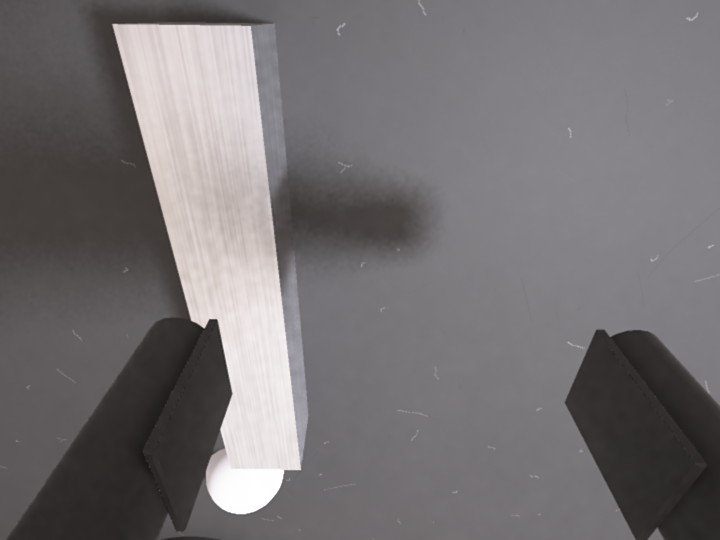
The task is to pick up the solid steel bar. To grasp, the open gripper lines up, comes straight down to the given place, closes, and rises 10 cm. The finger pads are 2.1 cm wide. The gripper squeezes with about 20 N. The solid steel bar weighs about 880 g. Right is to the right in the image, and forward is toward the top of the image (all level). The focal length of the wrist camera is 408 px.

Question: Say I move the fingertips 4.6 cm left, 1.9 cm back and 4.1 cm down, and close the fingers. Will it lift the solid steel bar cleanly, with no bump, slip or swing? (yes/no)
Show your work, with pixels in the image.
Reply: Open fingertips: (127, 308) and (355, 315)
Their height above the table: 2.1 cm
Way in: clear.
The fingers overlap it by 0.6 cm from their tips.
Width at the pads: 2.8 cm
Once gripped, the pads press on it head-on.
Weight: about 880 g
Center of mass: (248, 294), 0.1 cm horizontally from the middle of where it's gripped
The pads can hold that.
Answer: yes
